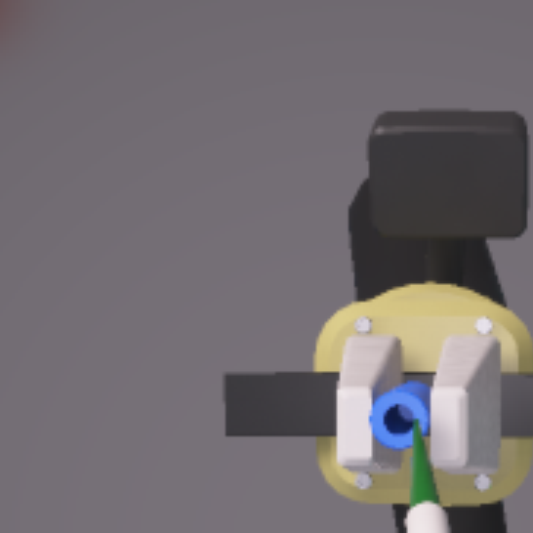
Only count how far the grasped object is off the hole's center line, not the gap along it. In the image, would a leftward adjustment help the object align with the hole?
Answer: Yes

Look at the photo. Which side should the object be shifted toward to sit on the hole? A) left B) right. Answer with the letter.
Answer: A

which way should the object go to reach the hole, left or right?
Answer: left

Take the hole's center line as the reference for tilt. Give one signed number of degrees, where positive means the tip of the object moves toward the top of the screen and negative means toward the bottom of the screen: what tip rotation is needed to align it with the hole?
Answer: -15.6

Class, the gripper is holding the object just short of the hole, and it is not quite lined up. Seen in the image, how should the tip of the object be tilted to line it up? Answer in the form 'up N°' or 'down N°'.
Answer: down 15.6°

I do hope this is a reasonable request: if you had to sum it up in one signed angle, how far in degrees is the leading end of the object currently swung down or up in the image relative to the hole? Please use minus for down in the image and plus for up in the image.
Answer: +15.6°

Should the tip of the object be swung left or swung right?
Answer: It should be swung right.
